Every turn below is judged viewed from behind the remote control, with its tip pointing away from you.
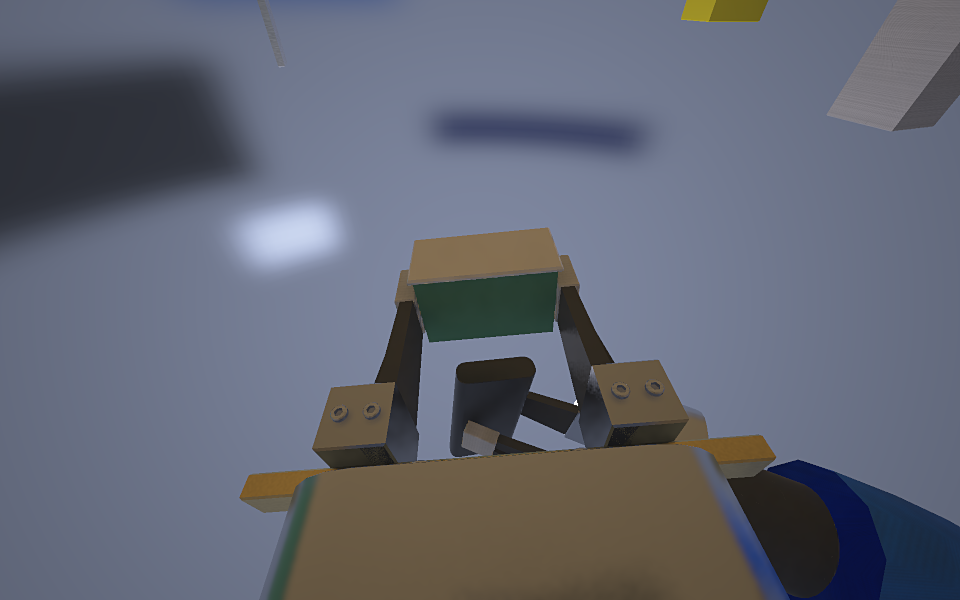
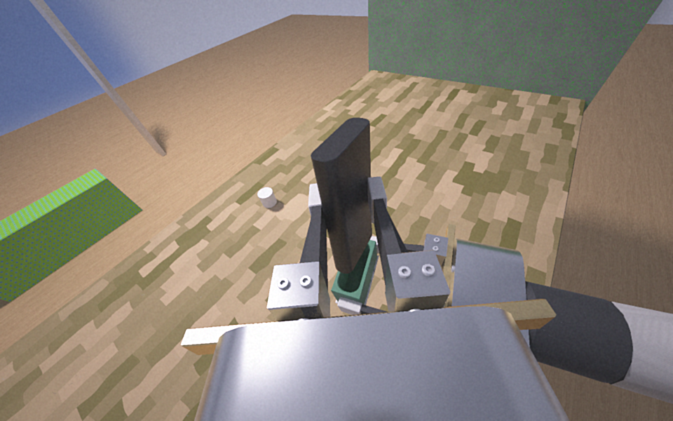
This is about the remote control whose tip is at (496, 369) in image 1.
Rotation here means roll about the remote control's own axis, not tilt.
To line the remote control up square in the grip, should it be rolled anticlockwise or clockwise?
Anticlockwise
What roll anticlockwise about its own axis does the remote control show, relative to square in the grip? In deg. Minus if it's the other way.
-32
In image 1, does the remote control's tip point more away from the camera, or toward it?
Toward
